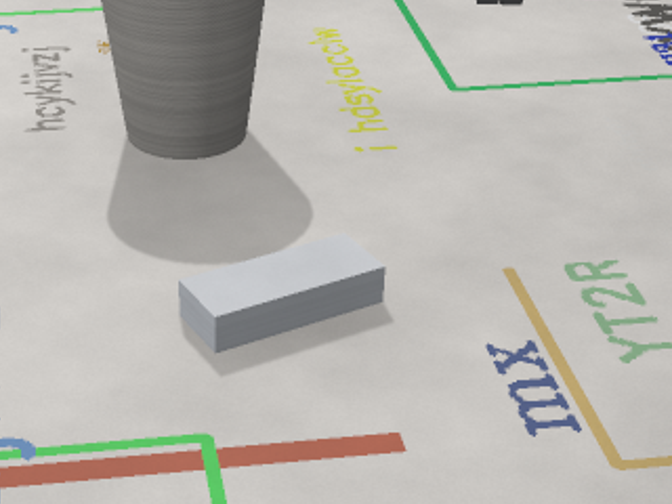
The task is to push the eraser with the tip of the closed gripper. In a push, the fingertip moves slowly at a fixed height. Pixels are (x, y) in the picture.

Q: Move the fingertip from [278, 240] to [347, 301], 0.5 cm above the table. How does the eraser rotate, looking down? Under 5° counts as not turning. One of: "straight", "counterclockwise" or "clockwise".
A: clockwise
